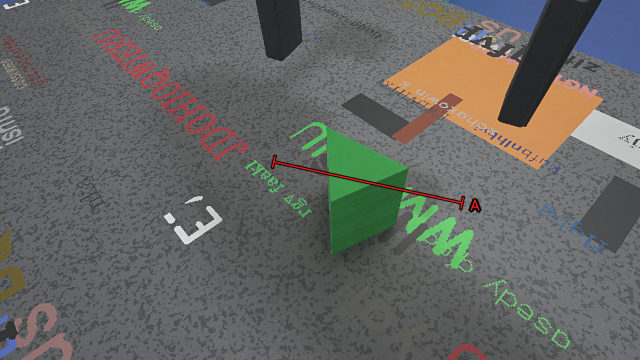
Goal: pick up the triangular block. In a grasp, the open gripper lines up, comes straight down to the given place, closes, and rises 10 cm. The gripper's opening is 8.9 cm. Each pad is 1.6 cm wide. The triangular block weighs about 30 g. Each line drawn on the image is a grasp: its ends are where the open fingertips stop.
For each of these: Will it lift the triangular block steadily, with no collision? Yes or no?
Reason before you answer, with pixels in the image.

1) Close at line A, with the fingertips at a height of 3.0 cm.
Open fingertips: (273, 161) and (462, 202)
Way in: clear.
The fingers overlap it by 1.4 cm from their tips.
Width at the pads: 3.7 cm
Once gripped, the pads press on it about 10° from head-on.
Weight: about 30 g
Center of mass: (352, 194), 0.5 cm horizontally from the middle of where it's gripped
The pads can hold that.
Answer: Yes
